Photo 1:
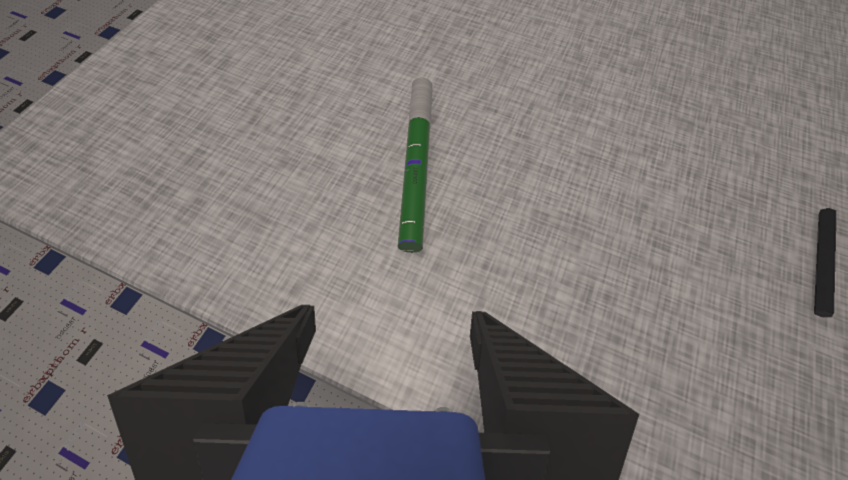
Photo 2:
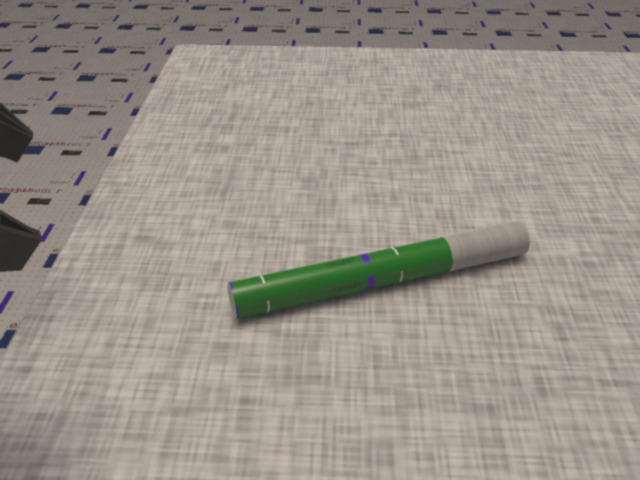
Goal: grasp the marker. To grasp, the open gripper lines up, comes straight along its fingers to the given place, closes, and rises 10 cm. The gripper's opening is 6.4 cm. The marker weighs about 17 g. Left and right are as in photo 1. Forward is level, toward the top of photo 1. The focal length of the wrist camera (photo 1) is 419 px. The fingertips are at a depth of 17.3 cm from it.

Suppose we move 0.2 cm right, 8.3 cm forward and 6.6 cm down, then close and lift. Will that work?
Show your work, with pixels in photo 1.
Open fingertips: (354, 222) and (454, 226)
Their height above the table: 0.8 cm
Way in: clear.
The fingers overlap it by 1.8 cm from their tips.
Width at the pads: 1.6 cm
Once gripped, the pads press on it about 5° from head-on.
Weight: about 17 g
Center of mass: (416, 157)
The pads can hold that.
Answer: Yes

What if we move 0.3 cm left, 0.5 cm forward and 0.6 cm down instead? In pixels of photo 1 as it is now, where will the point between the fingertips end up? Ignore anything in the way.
(386, 312)

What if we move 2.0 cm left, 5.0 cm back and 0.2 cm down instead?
(333, 456)

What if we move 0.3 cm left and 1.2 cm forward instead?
(386, 293)

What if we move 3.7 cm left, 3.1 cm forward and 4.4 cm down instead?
(329, 287)
